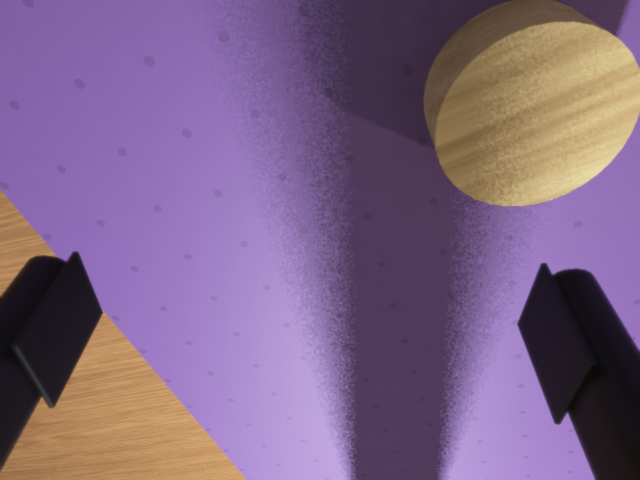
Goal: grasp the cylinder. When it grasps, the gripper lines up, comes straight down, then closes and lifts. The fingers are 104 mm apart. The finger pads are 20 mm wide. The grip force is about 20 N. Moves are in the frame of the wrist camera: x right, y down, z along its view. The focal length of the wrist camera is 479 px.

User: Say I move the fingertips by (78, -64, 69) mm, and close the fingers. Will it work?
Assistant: Yes

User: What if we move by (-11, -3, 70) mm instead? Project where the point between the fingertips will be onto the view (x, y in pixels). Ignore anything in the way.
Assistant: (283, 263)

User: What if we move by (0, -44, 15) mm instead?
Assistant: (309, 118)

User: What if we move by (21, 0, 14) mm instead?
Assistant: (389, 283)

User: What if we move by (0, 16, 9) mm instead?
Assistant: (308, 348)

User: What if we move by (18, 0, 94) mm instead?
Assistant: (355, 266)

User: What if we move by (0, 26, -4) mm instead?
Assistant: (307, 406)
